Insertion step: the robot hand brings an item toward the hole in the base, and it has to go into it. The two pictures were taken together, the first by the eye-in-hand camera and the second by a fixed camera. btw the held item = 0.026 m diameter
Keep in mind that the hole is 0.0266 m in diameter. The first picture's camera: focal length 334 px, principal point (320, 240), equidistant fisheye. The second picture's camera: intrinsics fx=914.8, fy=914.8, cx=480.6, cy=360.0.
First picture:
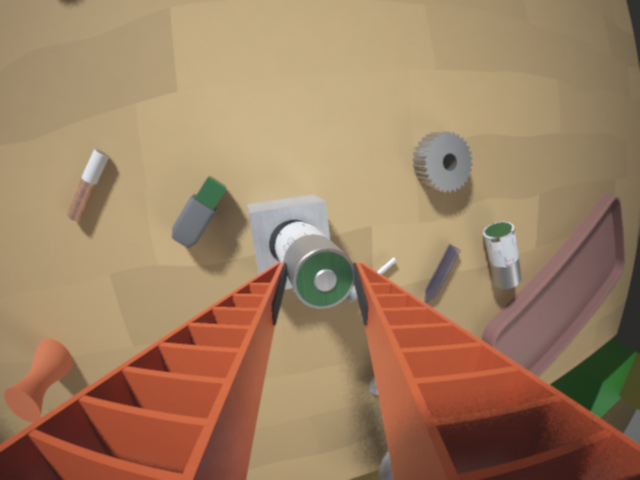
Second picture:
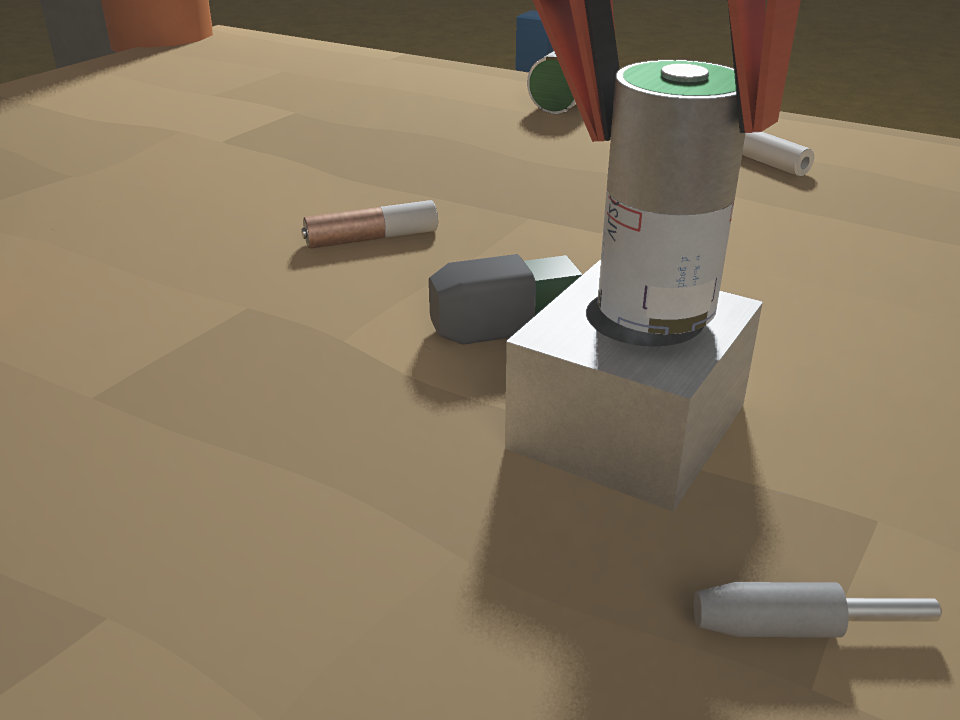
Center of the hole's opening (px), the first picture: (293, 243)
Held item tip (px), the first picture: (299, 245)
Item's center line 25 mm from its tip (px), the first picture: (310, 260)
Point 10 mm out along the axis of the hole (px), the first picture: (296, 248)
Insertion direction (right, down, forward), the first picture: [-0.25, -0.25, 0.93]
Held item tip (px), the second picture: (656, 305)
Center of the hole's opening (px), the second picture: (644, 315)
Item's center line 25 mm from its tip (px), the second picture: (669, 199)
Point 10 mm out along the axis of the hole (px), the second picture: (649, 275)
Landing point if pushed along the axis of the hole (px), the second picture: (654, 319)
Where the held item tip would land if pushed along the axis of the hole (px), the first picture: (298, 243)

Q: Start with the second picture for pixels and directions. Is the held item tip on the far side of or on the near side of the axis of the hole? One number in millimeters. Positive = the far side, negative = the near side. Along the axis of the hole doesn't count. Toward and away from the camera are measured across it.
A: -1.4

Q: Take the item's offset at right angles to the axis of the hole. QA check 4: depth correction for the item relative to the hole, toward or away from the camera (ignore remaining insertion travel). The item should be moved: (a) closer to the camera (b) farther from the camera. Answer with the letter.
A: b

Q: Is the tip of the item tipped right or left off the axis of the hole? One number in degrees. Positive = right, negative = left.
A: 0

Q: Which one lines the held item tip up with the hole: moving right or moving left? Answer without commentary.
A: Left

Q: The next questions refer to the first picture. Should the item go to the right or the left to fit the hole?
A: It should go to the left.

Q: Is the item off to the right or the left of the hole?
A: It's off to the right.

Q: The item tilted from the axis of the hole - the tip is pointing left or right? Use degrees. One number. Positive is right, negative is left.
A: 0
